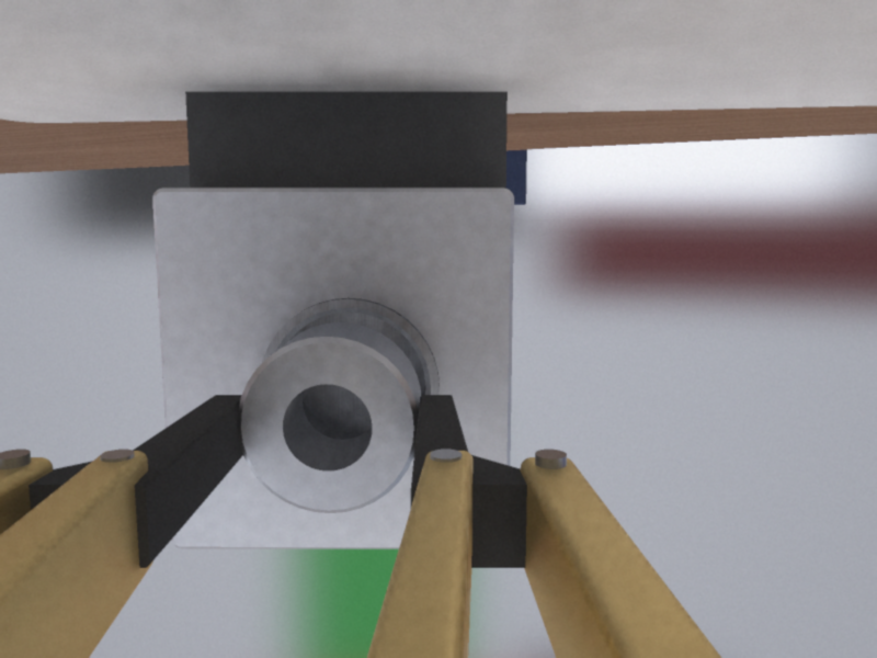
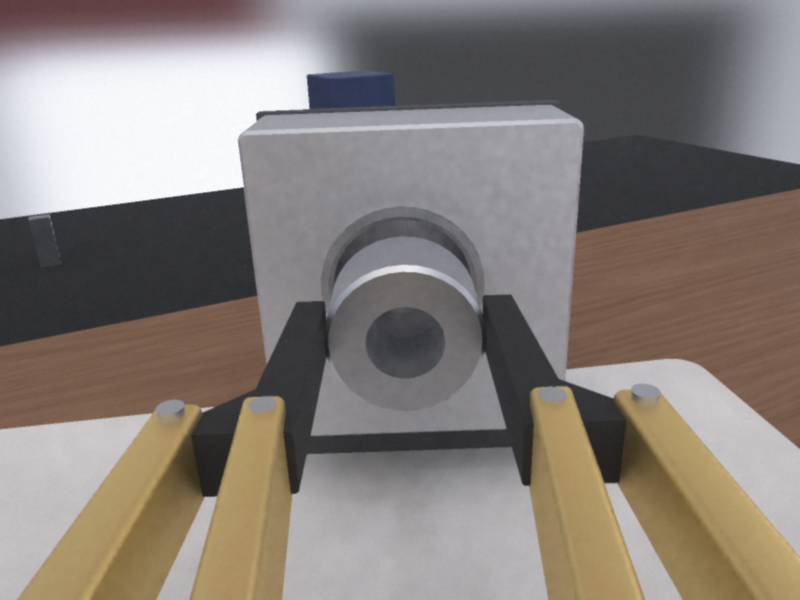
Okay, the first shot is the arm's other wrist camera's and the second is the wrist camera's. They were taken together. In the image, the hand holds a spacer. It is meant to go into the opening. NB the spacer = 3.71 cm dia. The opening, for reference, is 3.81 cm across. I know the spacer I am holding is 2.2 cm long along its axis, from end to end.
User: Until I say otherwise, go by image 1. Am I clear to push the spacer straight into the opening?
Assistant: Yes. It's lined up and straight, so slide it straight in.

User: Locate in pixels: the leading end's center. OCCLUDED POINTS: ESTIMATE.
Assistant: [341, 401]

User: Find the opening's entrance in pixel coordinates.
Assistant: [349, 389]

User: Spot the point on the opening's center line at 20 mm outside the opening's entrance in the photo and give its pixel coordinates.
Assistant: [337, 409]

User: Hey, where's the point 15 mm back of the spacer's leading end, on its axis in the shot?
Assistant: [332, 419]

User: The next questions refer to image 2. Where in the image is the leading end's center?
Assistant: [404, 305]

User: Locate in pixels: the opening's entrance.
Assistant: [402, 288]

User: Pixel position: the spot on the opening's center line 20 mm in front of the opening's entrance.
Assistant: [403, 319]

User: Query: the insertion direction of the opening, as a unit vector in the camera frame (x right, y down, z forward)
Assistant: [-0.01, -0.39, 0.92]

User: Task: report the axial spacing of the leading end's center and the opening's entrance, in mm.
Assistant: 12.1 mm

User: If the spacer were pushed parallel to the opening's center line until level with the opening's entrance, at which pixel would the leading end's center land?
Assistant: [403, 287]

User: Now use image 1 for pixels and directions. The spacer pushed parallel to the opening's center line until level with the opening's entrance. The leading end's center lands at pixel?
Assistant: [348, 390]
